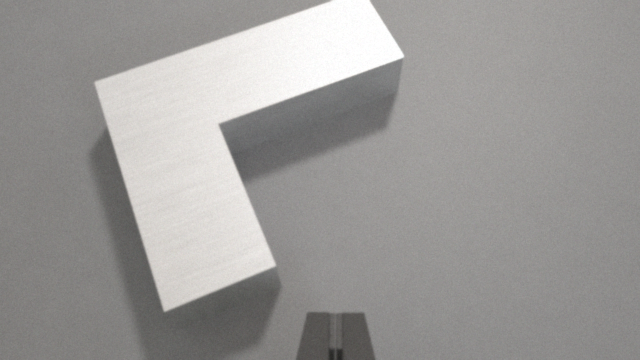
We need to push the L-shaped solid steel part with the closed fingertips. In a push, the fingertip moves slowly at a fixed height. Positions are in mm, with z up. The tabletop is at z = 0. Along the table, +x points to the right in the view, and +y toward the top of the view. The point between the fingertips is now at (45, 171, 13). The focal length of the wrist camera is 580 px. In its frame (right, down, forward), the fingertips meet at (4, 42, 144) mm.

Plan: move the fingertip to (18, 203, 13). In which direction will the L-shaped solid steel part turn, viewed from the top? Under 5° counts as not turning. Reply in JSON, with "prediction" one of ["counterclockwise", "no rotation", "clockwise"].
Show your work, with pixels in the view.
The push goes from (335, 349) to (236, 230).
In the view, it goes mostly up.
The center of mass is at (236, 130). Projected to the push's height, it's at (234, 123).
The push's line passes left of the center of mass.
Pushing up, left of the center of mass, turns it clockwise.
Answer: {"prediction": "clockwise"}
